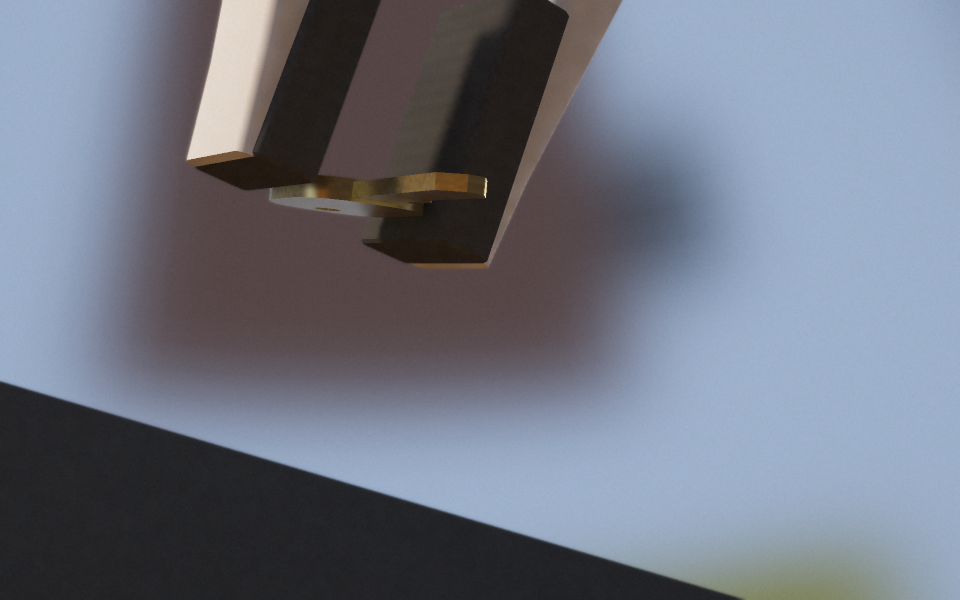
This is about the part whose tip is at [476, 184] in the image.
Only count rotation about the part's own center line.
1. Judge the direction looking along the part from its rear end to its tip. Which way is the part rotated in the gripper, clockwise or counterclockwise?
Clockwise
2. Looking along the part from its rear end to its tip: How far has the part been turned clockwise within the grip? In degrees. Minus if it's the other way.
15
